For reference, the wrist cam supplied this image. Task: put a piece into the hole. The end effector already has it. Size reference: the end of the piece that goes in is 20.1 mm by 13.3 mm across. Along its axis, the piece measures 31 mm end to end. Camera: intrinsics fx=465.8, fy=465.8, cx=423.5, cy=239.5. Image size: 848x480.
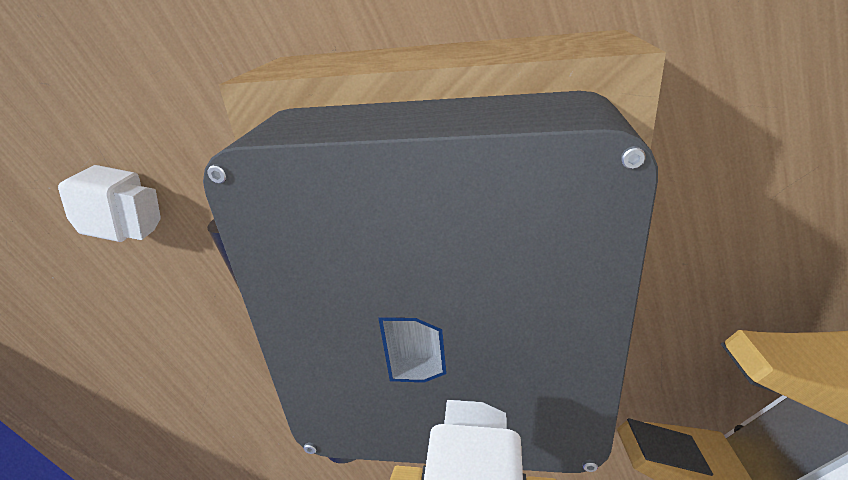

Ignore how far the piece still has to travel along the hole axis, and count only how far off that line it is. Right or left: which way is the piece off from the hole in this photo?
It's off to the right.

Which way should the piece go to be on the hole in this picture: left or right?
left

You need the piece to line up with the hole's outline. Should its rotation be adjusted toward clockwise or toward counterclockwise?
It should be adjusted toward counterclockwise.

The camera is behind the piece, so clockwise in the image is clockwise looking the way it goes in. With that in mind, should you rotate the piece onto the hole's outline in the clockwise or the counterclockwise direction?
Rotate it in the counterclockwise direction.

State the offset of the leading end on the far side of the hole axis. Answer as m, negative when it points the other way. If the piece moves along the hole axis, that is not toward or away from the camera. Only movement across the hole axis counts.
0.0058

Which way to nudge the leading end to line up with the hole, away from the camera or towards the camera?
Towards
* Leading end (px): x=476, y=430
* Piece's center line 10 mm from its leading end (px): x=474, y=469
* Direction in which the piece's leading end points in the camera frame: [0.13, -0.51, 0.85]
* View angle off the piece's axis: 53°
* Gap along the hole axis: 0.0166 m
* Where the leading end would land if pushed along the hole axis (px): x=478, y=376
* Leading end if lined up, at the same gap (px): x=403, y=402
